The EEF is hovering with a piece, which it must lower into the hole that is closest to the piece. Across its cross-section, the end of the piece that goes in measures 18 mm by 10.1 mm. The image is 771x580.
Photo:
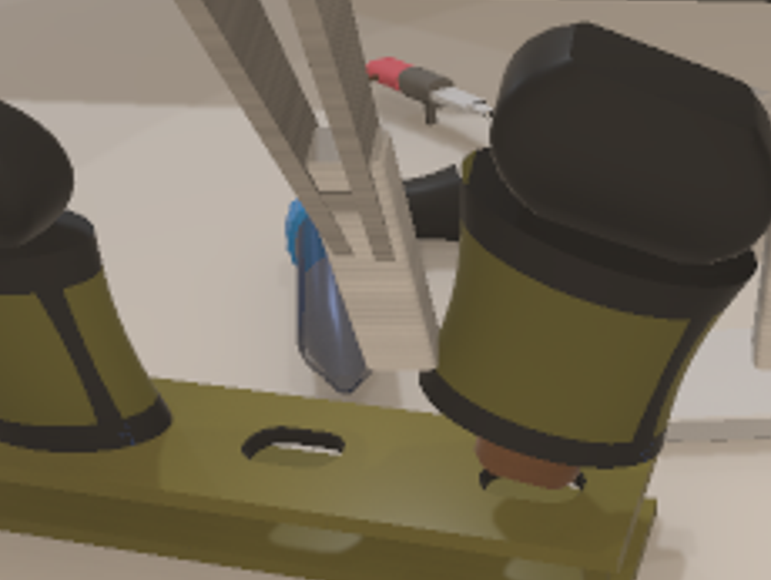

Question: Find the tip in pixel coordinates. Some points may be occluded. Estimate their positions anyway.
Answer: (526, 461)

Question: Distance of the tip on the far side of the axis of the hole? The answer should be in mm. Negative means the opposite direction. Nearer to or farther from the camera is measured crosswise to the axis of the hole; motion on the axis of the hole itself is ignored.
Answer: -2

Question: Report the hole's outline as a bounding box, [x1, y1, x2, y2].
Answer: [481, 458, 583, 501]

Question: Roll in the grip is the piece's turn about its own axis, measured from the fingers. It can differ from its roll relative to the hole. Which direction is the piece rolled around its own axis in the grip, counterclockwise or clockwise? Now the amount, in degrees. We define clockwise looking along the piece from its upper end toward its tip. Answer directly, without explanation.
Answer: Clockwise, 3°

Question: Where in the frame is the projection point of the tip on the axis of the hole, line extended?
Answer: (529, 454)

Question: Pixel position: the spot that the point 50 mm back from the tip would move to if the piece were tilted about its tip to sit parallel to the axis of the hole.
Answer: (494, 160)

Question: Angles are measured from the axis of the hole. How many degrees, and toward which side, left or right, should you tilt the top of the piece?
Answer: 17 degrees, left

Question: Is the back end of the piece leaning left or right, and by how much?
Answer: Right, 17°

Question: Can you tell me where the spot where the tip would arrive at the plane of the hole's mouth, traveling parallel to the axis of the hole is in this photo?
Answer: (528, 486)

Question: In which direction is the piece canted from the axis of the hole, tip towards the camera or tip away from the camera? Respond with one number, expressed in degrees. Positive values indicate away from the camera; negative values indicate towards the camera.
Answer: +14

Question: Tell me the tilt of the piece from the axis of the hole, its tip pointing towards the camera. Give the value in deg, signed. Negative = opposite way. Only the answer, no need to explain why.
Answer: -14

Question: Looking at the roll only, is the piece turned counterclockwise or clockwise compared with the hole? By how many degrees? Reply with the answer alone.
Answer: Counterclockwise, 11°

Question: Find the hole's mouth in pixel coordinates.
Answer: (532, 479)
